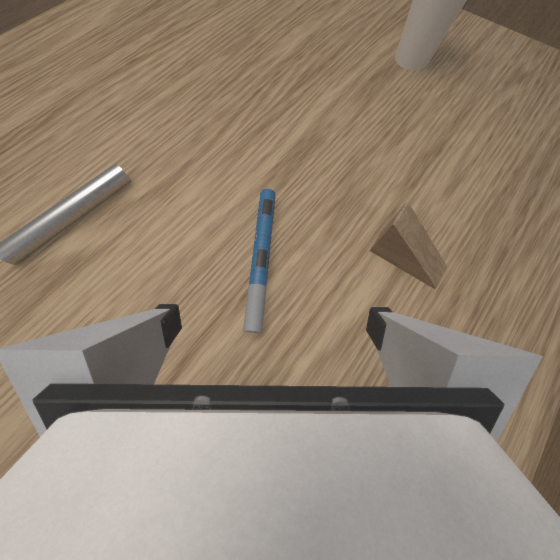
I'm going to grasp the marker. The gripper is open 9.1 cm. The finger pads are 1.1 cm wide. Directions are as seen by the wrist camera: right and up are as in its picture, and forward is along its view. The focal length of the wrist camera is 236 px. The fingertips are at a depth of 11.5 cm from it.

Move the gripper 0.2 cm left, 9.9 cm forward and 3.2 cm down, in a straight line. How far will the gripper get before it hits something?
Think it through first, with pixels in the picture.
Path of the gripper's tip: (274, 318) to (275, 336)
Height above the table: 9.7 cm to -0.7 cm
After 9.3 cm, a finger hits the table at (213, 340).
Answer: About 9.3 cm

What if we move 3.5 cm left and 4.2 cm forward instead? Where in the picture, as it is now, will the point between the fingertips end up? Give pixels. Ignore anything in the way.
(223, 307)

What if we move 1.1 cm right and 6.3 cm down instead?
(298, 447)
